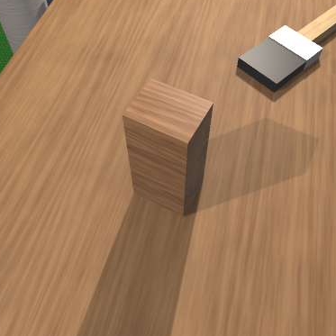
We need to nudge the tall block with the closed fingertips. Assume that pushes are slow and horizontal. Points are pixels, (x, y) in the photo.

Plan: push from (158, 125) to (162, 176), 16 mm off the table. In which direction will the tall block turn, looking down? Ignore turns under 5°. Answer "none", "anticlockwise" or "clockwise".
anticlockwise
